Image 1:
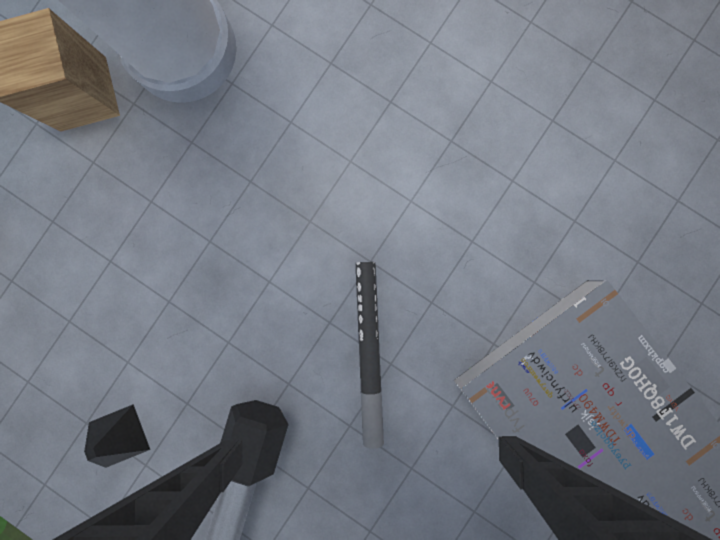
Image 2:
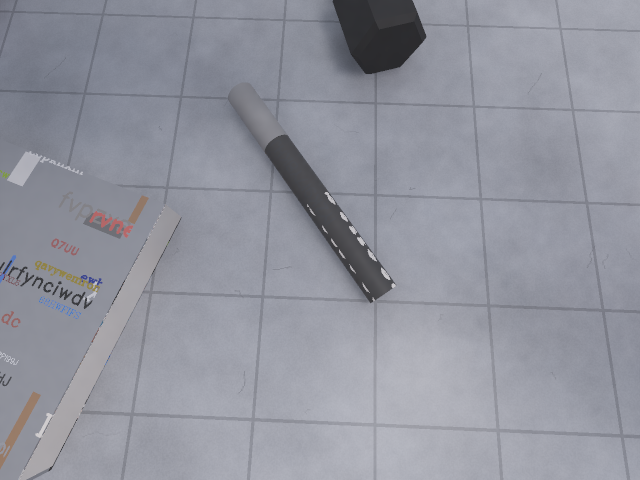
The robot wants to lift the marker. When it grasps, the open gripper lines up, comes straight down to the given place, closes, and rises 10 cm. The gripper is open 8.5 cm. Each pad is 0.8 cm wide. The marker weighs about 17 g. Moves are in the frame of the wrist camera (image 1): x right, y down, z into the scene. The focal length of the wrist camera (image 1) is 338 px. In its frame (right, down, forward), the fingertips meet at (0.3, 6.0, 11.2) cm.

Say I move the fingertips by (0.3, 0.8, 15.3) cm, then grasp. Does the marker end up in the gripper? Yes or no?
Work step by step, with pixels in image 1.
Open fingertips: (314, 356) and (422, 354)
Their height above the table: 0.6 cm
Way in: clear.
The fingers overlap it by 1.0 cm from their tips.
Width at the pads: 1.5 cm
Once gripped, the pads press on it head-on.
Weight: about 17 g
Center of mass: (369, 352), 0.3 cm horizontally from the middle of where it's gripped
The pads can hold that.
Answer: Yes

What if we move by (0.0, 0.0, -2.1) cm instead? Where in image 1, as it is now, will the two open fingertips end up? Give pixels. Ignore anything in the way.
(215, 493) and (530, 490)

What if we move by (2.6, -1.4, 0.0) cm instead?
(319, 410) and (576, 406)

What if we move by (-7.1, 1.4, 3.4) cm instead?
(106, 442) and (300, 439)

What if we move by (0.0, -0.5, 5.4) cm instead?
(280, 383) and (453, 381)

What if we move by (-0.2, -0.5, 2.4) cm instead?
(257, 408) and (468, 405)

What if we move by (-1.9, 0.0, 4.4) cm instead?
(234, 400) and (417, 397)

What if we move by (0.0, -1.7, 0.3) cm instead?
(246, 397) and (494, 393)

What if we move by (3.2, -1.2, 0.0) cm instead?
(339, 414) and (596, 410)
